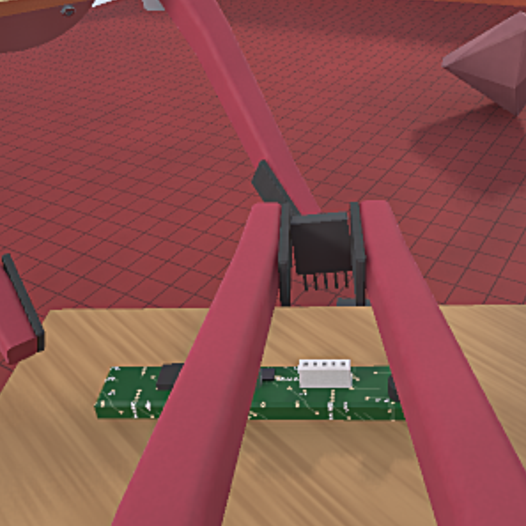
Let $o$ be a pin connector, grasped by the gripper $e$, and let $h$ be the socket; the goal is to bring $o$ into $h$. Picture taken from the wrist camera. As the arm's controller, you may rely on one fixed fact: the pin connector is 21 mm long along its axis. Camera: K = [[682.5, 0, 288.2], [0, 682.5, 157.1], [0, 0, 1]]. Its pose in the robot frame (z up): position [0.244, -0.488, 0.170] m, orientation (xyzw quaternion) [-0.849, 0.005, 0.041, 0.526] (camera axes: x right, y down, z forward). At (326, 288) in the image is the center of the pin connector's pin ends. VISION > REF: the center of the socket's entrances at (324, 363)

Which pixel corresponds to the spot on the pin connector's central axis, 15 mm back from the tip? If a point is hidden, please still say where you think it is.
(320, 238)
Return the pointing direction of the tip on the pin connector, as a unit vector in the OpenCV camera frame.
[0.12, 0.89, 0.44]
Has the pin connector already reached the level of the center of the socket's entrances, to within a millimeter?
No
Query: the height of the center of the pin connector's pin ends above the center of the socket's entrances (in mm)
27.9
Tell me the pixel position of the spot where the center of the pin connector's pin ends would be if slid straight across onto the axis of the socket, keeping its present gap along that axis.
(318, 280)
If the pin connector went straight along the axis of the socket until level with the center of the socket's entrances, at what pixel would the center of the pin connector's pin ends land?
(331, 372)
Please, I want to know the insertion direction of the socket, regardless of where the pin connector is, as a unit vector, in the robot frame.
[0.00, 0.00, -1.00]
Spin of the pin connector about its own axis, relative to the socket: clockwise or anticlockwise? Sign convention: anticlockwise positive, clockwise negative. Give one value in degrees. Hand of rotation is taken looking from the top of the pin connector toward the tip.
2.8
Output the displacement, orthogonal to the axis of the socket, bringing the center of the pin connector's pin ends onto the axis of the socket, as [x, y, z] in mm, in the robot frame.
[-1.9, 3.6, 0.0]
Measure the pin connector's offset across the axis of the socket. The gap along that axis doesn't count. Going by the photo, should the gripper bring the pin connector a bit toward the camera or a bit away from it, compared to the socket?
A bit away from the camera, 3.7 mm.
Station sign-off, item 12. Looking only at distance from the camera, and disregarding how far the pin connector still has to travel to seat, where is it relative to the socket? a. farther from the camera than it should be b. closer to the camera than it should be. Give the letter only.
b
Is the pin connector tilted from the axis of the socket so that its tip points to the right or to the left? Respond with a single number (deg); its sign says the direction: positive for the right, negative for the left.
2.3
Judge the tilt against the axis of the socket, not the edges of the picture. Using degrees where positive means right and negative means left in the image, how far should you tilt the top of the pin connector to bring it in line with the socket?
2.3°
